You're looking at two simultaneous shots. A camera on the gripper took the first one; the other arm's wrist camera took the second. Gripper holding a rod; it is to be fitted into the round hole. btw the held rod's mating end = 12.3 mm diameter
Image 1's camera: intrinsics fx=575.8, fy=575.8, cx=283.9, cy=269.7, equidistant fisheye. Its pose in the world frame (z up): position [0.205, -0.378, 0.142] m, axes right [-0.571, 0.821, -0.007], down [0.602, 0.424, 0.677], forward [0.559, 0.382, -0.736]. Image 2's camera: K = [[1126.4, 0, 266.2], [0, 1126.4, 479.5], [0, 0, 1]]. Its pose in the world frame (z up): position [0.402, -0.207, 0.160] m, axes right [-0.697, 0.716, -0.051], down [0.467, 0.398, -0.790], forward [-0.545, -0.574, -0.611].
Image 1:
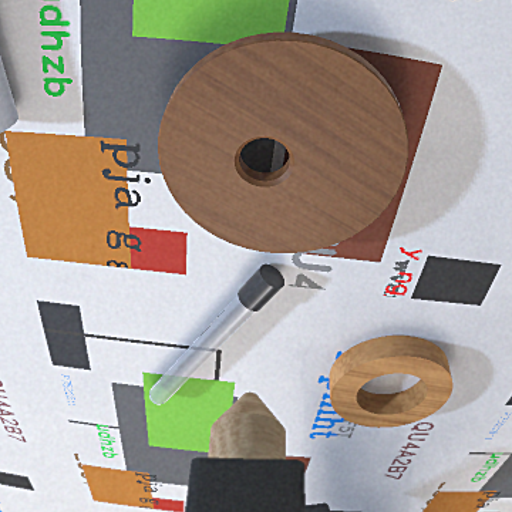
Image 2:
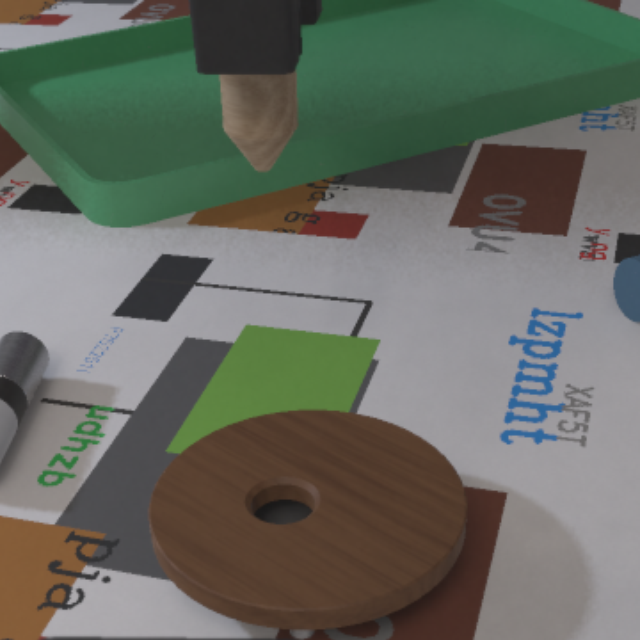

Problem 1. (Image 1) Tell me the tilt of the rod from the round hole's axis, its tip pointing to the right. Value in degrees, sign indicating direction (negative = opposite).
0
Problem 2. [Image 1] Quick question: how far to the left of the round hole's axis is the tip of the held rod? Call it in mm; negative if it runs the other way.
0
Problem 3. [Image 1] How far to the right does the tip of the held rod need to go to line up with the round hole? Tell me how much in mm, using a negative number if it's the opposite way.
0
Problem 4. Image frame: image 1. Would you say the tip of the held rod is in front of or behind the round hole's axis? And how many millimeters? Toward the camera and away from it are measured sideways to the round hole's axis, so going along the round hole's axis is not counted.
1 mm behind
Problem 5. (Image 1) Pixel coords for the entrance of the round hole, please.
(264, 162)
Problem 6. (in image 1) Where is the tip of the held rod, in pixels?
(250, 396)
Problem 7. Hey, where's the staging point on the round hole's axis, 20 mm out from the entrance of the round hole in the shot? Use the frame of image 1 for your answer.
(261, 207)
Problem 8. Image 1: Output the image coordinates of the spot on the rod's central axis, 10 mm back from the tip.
(247, 447)
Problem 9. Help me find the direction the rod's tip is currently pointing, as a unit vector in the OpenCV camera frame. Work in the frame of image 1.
[0.01, -0.68, 0.74]
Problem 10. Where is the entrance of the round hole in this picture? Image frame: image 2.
(282, 499)
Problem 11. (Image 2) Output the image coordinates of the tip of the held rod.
(263, 168)
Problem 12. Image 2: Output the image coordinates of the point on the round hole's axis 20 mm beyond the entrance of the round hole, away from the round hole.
(278, 420)
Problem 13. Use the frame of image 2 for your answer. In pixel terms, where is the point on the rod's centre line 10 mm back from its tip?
(260, 109)
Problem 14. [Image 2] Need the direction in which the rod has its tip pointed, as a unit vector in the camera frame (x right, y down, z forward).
[0.05, 0.79, 0.61]
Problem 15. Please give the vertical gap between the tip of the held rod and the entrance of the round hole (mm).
72
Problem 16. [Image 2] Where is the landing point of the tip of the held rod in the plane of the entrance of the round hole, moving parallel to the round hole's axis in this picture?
(281, 502)
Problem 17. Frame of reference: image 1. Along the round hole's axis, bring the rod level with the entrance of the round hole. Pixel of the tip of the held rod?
(264, 165)
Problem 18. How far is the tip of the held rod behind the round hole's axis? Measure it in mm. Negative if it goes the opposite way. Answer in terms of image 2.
-1
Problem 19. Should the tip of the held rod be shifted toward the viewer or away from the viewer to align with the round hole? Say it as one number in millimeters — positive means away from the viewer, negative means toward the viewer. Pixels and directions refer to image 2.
1
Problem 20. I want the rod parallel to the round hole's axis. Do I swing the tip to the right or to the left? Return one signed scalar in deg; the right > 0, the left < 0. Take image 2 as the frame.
0
